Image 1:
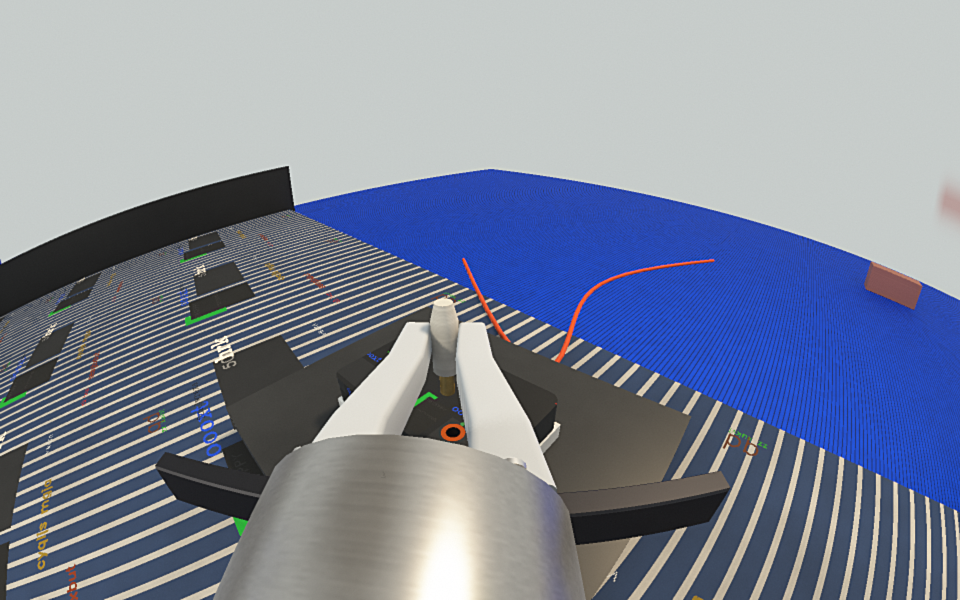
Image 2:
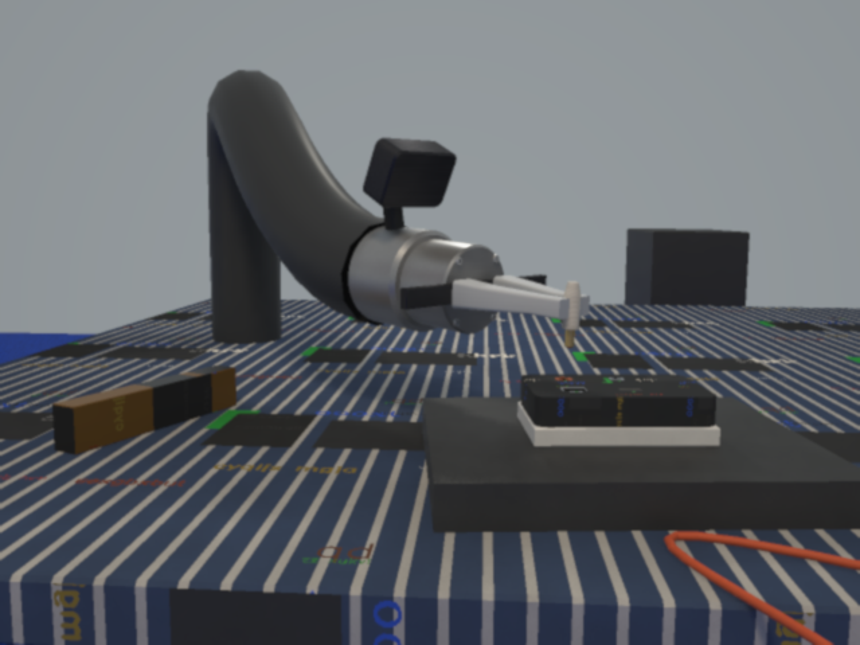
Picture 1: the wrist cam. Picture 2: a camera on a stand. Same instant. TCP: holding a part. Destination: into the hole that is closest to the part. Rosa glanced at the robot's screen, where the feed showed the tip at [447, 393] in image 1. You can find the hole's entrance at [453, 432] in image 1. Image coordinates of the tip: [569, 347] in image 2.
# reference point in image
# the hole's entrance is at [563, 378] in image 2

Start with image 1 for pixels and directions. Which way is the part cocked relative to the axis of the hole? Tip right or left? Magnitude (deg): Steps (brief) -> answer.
Tip at [447, 393]
30 mm back along its center line: [444, 323]
If it were straight, that would be at [442, 325]
The difference has a component of 2.0 px right
At about 2.95 px/mm, that's 2.0 / 2.95 = 0.7 mm
Its top leans asin(0.7 / 30) = 1° that way, so its tip points left
So: Left, 1°
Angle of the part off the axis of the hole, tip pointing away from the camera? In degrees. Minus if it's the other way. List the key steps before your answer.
Tip at [447, 393]
30 mm back along its center line: [444, 323]
If it were straight, that would be at [442, 325]
The difference has a component of 2.2 px away from the camera
At about 1.48 px/mm, that's 2.2 / 1.48 = 1.5 mm
Its top leans asin(1.5 / 30) = 3° that way, so its tip points towards the camera
So: -3
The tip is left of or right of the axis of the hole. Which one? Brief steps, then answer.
Tip at [447, 393], hole at [453, 432]
Gap along the axis ≈ 19.0 mm
Pushed straight in, it lands at [451, 427]
Its miss has a component of 1.6 px left
Scale that way ≈ 2.46 px/mm
Offset = 1.6 / 2.46 = 0.7 mm
So: Left
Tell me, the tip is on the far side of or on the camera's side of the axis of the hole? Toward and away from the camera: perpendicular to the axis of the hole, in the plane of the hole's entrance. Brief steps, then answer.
Image 1: tip at [447, 393], hole at [453, 432]
Image 2: tip at [569, 347], hole at [563, 378]
Let g be the gap along the axis, d the offset away from image 1's camera, and s the offset to the right in image 1
s ≈ -0.7 mm
In image 1 it looks 15.1 mm out along the axis: 0.69 g + 0.72 d = 15.1
In image 2 it looks 18.4 mm out along the axis: 0.98 g - 0.1 d - 0.17 s = 18.4
Solving: g = 18.9 mm, d = 2.8 mm
So: Far side
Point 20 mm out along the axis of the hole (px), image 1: [449, 395]
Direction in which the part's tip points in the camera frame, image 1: [0.00, 0.92, 0.40]
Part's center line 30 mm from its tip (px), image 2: [572, 295]
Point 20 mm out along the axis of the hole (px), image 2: [564, 344]
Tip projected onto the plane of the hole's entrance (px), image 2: [568, 379]
